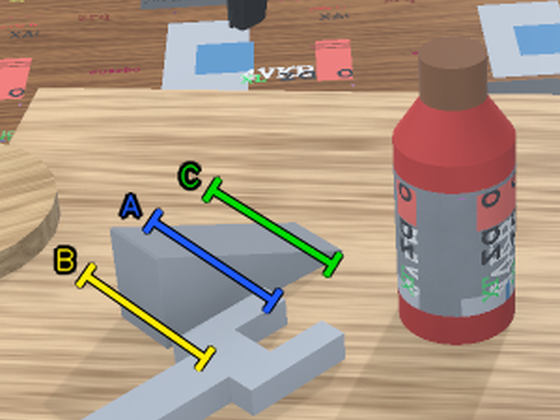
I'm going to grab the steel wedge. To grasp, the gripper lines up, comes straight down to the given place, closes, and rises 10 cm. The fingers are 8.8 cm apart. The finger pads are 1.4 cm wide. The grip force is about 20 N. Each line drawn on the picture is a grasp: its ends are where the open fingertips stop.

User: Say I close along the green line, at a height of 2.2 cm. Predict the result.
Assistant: The fingers miss it, and close on air.
